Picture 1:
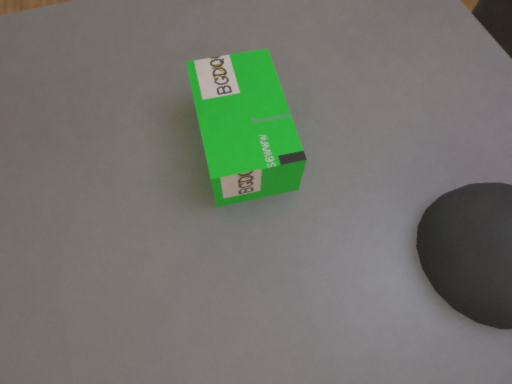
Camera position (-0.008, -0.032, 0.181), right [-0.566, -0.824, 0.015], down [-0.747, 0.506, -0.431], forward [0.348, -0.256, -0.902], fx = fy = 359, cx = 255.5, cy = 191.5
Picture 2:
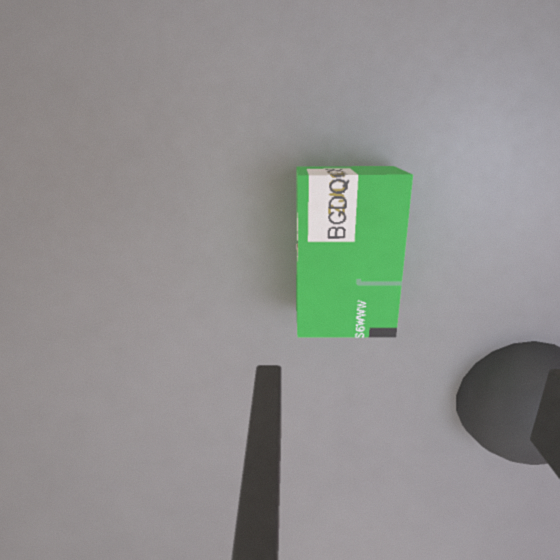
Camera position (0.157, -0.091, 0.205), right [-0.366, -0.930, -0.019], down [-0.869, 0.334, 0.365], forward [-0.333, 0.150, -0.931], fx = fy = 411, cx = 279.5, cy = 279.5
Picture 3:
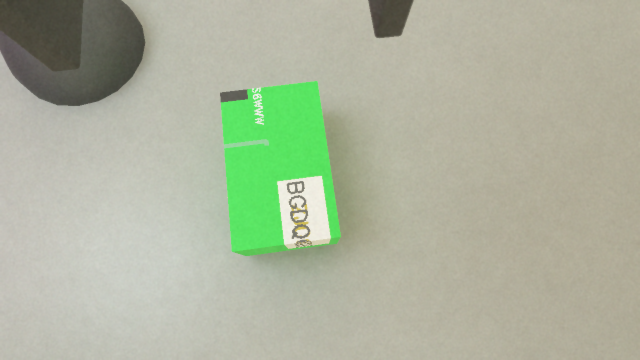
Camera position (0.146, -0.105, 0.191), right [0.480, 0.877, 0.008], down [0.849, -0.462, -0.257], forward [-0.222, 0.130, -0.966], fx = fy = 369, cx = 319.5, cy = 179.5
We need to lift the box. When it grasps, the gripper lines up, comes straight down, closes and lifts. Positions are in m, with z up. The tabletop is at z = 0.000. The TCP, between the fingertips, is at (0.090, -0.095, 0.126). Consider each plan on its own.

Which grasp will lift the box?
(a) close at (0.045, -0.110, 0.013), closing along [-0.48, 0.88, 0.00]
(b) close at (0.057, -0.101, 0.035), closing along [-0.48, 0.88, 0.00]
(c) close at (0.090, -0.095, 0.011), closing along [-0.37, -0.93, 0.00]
(c)

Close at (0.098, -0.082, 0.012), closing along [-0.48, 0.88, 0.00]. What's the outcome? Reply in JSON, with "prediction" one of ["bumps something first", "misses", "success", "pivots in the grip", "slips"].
{"prediction": "bumps something first"}

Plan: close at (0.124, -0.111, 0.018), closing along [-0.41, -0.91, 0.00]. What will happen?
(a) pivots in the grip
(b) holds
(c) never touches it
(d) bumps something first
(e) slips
b
